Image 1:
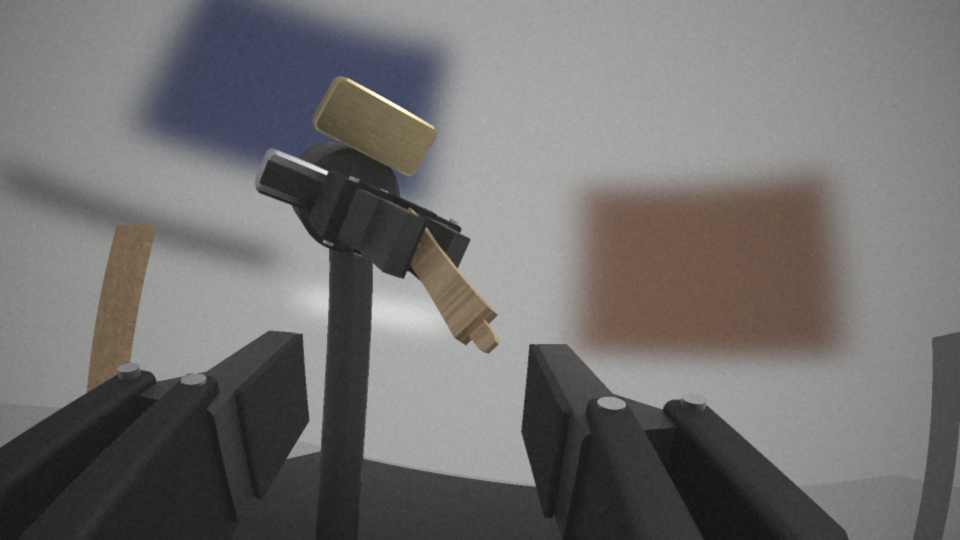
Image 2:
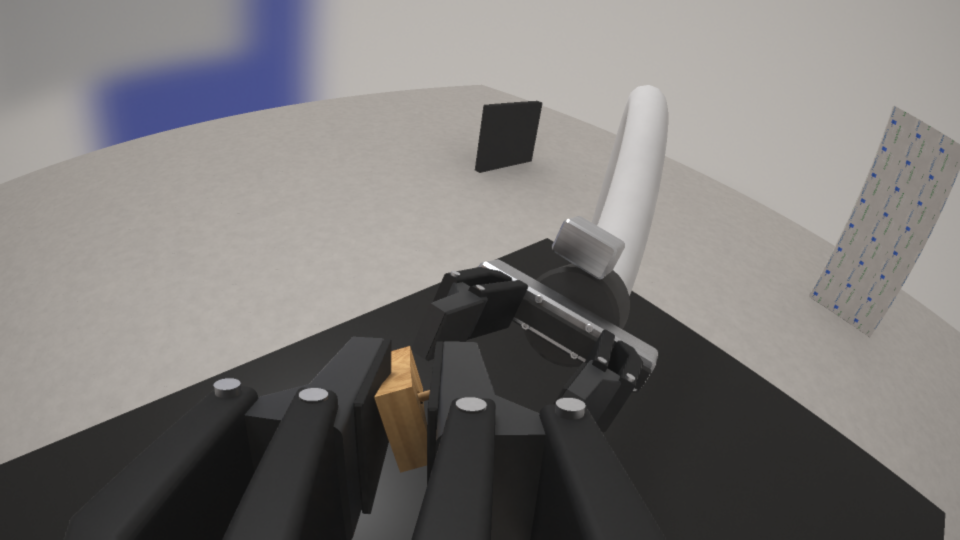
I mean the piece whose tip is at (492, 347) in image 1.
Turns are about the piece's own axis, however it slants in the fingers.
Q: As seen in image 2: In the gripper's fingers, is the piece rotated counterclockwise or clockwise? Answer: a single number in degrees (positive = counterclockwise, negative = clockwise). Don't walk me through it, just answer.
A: 18

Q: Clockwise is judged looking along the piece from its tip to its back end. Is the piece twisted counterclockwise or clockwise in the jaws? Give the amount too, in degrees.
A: 18° clockwise

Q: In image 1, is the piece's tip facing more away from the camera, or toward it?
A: toward
